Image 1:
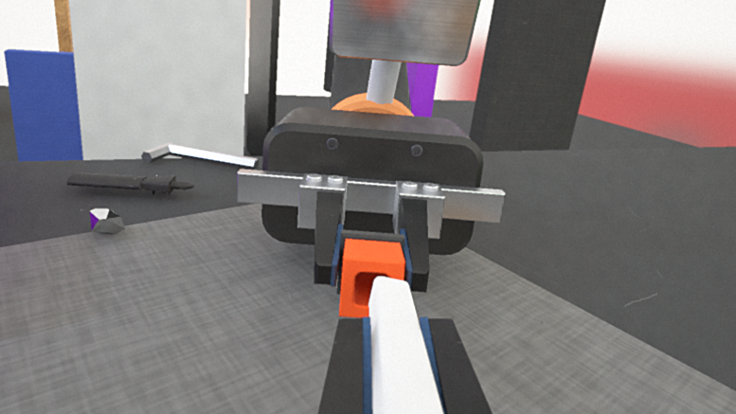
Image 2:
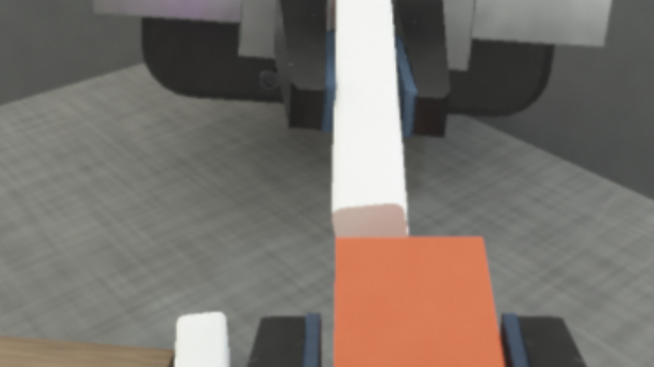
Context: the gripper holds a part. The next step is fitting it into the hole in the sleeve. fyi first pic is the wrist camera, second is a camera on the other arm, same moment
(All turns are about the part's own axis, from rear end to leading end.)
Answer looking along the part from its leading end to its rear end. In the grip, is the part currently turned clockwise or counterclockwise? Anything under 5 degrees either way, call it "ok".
Counterclockwise
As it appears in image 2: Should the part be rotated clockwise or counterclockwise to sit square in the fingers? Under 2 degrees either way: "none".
Clockwise
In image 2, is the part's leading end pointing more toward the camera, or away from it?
Toward
